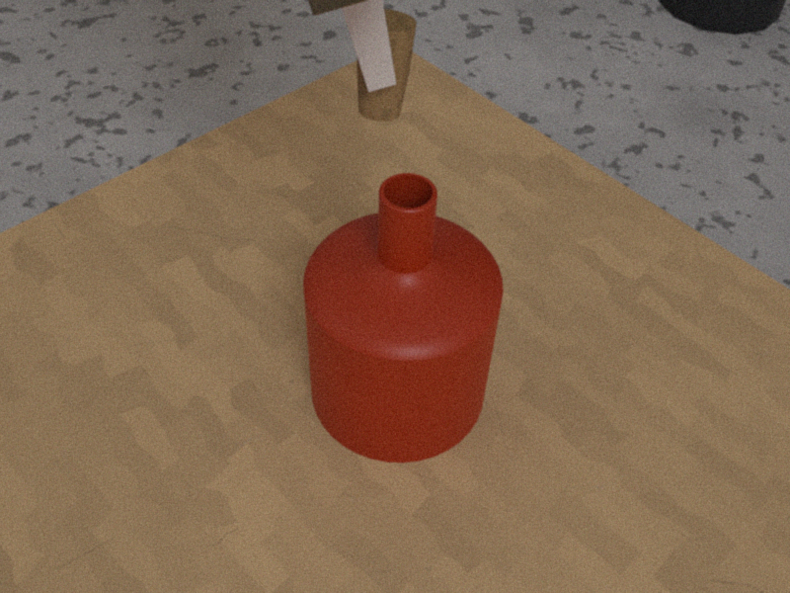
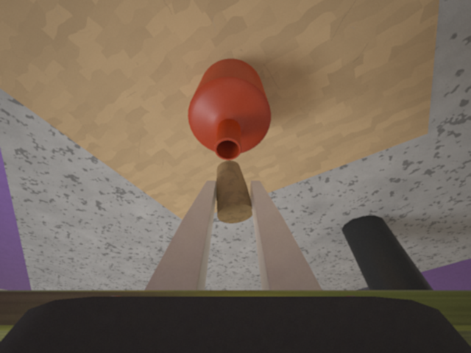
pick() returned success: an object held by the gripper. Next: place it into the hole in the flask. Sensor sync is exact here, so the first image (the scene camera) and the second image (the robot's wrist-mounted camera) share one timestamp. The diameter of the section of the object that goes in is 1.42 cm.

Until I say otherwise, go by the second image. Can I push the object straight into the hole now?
Not yet. Swing the object's tail end 9° to the left and 5° nearer to the camera, pivoting on its tip. Move the object 1 mm to the left and 9 mm further from the camera. Then push it straight in.
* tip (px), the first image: (379, 111)
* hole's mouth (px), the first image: (408, 191)
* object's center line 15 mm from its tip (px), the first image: (383, 60)
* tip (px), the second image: (228, 168)
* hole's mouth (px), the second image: (227, 149)
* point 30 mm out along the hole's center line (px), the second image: (225, 182)
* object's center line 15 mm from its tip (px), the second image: (232, 192)
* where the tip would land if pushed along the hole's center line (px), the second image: (229, 137)
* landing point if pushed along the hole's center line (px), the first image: (377, 191)
